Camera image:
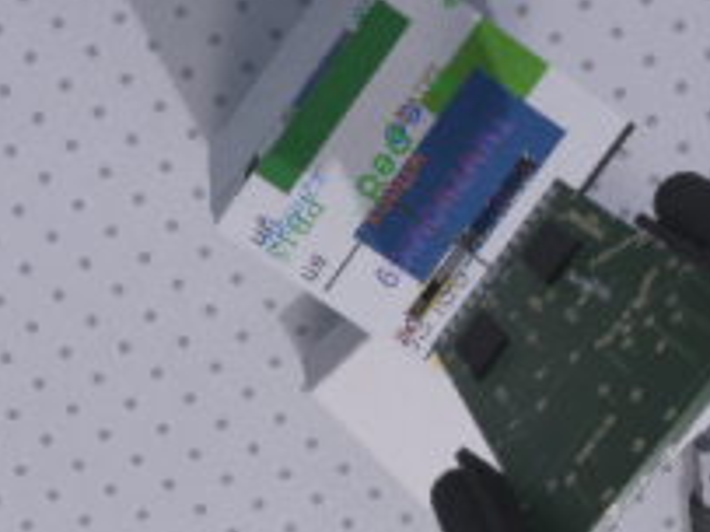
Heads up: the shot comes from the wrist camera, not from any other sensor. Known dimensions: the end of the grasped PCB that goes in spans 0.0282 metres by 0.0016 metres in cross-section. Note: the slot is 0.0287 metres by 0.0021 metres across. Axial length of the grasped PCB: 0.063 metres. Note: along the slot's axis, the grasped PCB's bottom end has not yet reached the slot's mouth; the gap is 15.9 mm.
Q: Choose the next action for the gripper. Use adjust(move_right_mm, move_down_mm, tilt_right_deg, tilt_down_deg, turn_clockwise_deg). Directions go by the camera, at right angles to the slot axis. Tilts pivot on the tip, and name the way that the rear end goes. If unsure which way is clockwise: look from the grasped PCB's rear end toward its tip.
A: adjust(-0.2, 0.0, 0, 0, 0)
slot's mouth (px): [471, 238]
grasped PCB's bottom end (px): [497, 264]
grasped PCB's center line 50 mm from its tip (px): [618, 395]
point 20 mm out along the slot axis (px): [503, 272]
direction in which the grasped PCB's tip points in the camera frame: [0.00, -0.15, 0.99]
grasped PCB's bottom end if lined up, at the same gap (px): [496, 265]
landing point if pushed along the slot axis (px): [472, 238]
